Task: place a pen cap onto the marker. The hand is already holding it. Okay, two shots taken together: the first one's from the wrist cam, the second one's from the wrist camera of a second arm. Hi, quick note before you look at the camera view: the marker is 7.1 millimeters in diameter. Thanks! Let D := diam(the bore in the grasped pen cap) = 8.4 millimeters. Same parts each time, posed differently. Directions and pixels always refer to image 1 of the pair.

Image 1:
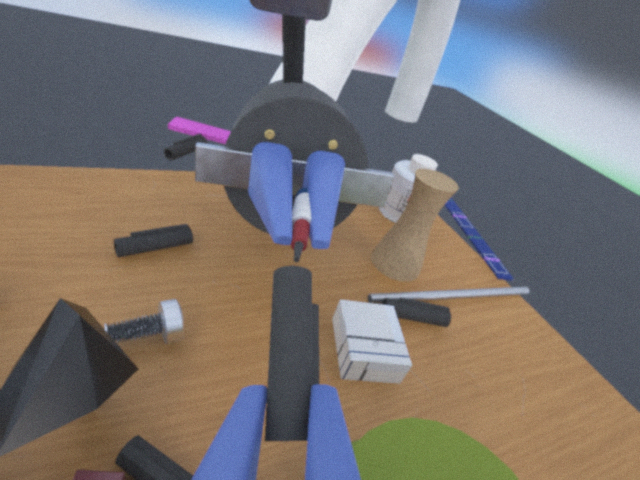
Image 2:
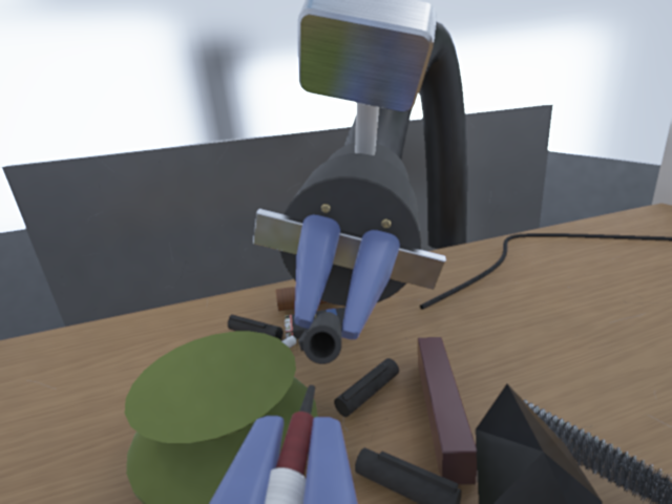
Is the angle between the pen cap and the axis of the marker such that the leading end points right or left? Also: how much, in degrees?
Left, 7 deg
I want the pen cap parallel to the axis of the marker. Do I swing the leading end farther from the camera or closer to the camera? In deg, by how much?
Farther, 34 deg
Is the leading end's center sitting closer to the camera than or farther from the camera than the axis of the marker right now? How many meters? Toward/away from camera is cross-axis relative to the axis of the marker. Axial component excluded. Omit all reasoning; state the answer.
Closer, 0.0035 m
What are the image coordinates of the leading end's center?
(292, 273)

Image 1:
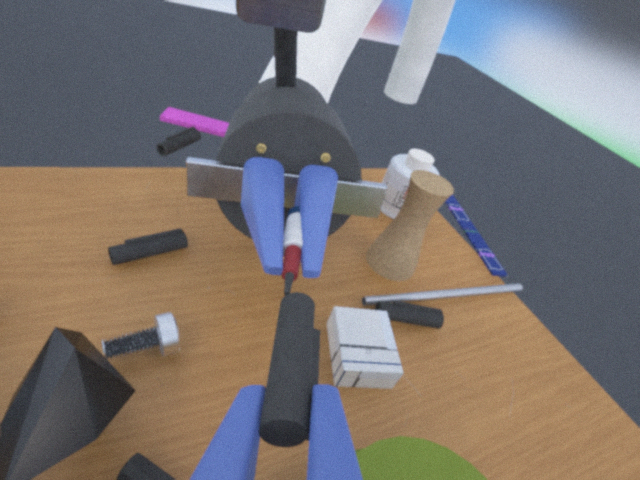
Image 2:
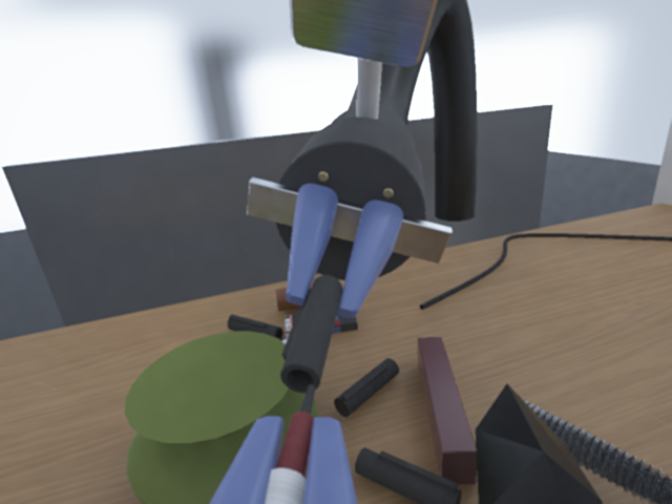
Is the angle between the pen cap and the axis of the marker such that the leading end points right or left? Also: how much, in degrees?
0 deg
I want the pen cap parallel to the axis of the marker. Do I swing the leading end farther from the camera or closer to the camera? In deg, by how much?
0 deg
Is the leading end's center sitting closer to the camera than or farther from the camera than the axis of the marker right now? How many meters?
Farther, 0.0014 m
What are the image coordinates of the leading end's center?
(297, 305)

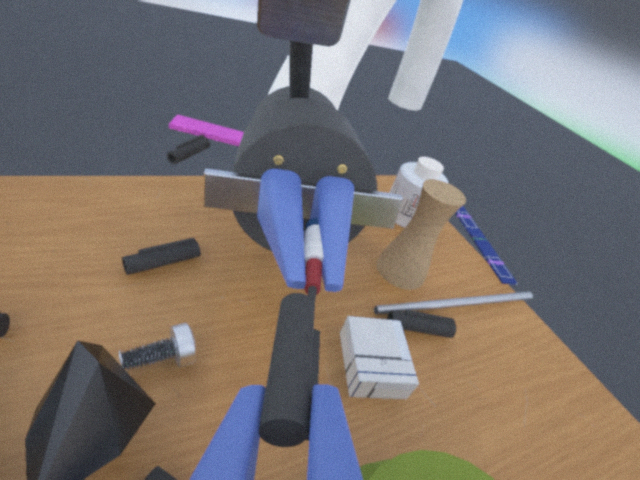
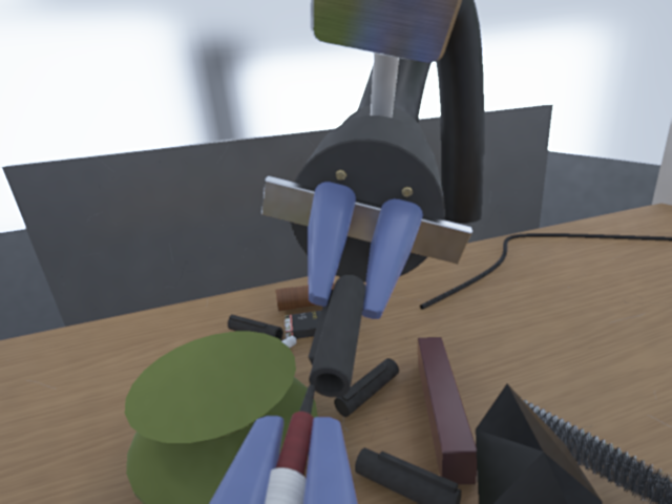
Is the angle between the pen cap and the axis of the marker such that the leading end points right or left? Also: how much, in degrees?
0 deg
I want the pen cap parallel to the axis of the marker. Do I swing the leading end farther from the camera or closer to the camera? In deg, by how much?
0 deg
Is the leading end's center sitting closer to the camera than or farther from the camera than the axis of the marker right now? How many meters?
Closer, 0.0017 m
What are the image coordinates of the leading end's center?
(297, 305)
